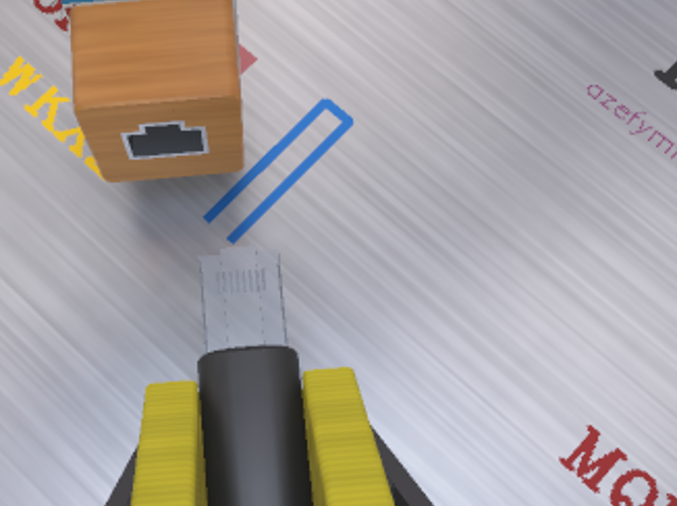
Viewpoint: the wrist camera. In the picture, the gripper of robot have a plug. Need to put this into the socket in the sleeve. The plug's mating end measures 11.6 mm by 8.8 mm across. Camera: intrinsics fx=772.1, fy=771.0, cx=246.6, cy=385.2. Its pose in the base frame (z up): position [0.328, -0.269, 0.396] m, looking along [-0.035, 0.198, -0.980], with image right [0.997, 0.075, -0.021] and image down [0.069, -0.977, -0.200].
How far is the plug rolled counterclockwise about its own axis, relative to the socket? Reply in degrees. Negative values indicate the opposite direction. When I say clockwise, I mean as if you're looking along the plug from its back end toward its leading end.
0

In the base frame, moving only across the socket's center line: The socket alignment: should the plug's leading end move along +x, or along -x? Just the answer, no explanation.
-x

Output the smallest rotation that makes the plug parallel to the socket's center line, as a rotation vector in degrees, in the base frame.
[0, 0, 0]

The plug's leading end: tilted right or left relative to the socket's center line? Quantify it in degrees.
0°

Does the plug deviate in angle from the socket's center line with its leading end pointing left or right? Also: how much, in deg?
0°

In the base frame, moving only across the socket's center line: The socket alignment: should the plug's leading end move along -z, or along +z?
-z

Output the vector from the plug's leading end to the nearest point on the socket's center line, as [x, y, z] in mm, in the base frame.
[-10.5, -1.7, -11.1]

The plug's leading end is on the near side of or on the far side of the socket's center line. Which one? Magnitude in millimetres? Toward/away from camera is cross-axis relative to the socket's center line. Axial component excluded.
Near side, 11.6 mm

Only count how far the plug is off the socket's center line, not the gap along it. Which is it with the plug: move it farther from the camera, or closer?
Move it farther from the camera, 11.6 mm.

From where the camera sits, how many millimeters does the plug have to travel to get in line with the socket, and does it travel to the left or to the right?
10.1 mm, to the left

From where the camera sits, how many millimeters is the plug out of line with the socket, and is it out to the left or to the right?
10.1 mm, to the right
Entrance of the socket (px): [166, 143]
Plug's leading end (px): [238, 259]
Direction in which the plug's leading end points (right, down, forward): [-0.08, -0.97, 0.21]
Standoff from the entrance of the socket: 26.2 mm
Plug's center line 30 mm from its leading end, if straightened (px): [255, 460]
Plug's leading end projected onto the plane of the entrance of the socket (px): [225, 101]
